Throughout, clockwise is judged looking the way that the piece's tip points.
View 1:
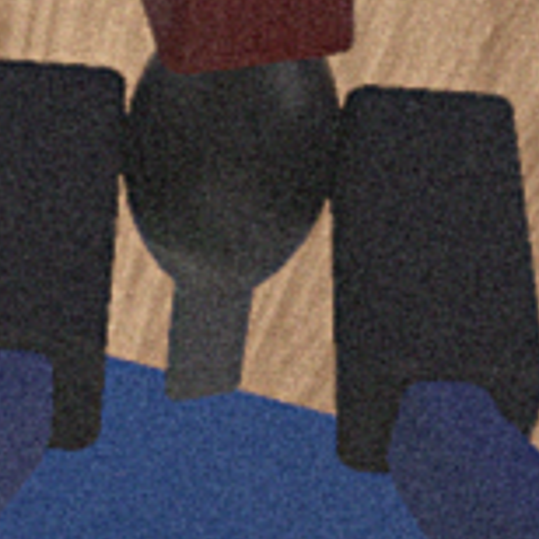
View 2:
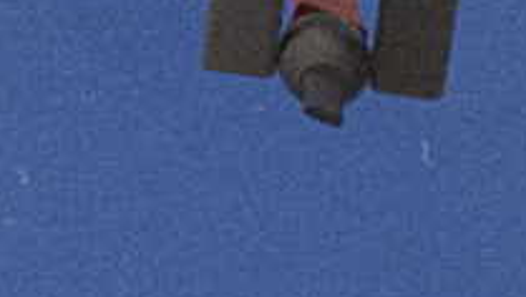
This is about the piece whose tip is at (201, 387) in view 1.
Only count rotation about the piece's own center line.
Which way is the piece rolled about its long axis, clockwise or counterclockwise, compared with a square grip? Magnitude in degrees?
Counterclockwise, 16 degrees
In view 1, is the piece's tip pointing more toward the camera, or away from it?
Away
